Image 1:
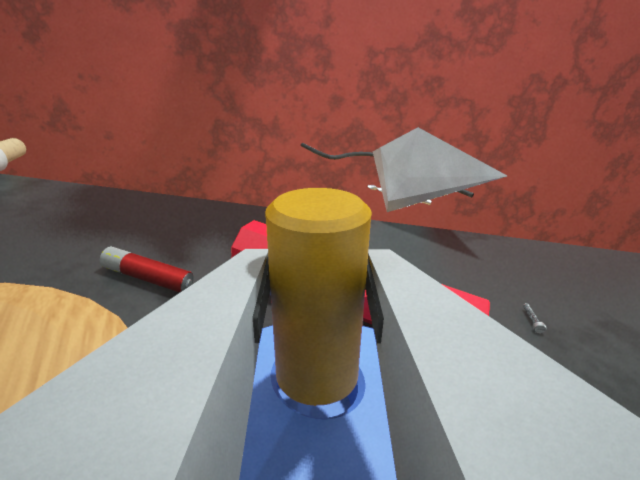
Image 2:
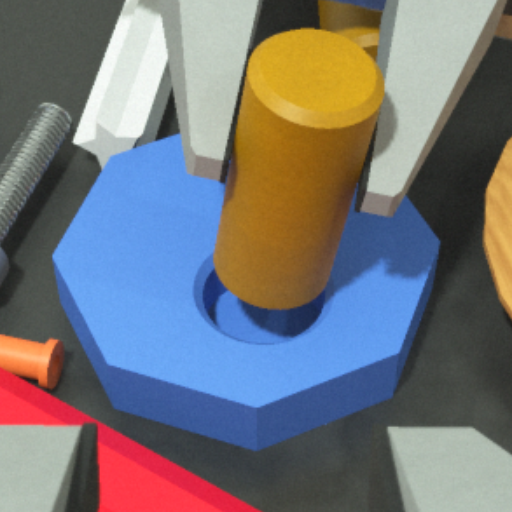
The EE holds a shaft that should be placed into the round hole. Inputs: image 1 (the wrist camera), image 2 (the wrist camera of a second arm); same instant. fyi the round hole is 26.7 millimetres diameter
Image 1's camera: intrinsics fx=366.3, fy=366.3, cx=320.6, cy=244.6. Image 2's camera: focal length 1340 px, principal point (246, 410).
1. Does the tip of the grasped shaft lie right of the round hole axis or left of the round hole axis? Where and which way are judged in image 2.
Right
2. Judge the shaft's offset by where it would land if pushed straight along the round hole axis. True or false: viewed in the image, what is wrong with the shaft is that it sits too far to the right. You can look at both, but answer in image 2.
True
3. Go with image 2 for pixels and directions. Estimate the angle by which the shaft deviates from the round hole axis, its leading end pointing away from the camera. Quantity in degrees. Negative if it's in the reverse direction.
1
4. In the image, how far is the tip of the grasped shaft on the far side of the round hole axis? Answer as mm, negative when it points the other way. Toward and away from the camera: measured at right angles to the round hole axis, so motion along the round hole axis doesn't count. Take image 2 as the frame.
2.7
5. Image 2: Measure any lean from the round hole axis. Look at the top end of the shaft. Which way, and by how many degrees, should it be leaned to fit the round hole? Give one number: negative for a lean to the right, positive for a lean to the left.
+8°
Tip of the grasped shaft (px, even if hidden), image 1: (317, 375)
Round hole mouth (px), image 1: (318, 376)
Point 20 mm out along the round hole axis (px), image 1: (328, 329)
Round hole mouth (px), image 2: (263, 288)
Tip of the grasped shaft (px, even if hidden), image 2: (270, 268)
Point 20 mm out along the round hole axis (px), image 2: (264, 225)
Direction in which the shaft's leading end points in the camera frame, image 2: [-0.14, 0.54, 0.83]
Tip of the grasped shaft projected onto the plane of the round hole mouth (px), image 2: (270, 279)
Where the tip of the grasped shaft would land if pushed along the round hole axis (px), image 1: (315, 383)
